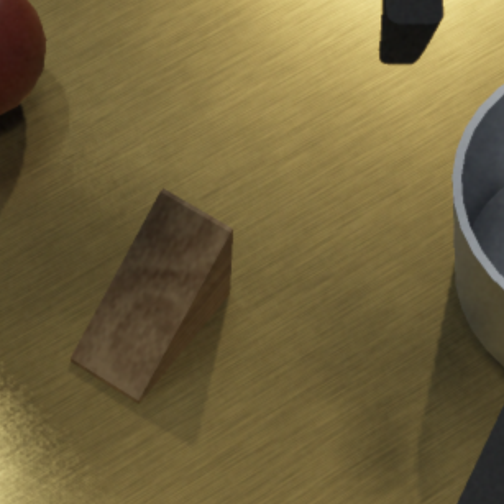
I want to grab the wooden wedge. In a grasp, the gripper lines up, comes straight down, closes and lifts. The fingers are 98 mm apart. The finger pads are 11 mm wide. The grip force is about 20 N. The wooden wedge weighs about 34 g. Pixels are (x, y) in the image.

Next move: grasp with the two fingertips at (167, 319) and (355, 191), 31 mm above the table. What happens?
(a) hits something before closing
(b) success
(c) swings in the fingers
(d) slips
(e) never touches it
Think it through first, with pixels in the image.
Way in: clear.
The fingers overlap it by 10 mm from their tips.
They meet a corner or a slope.
That's too steep for friction to hold.
Answer: d
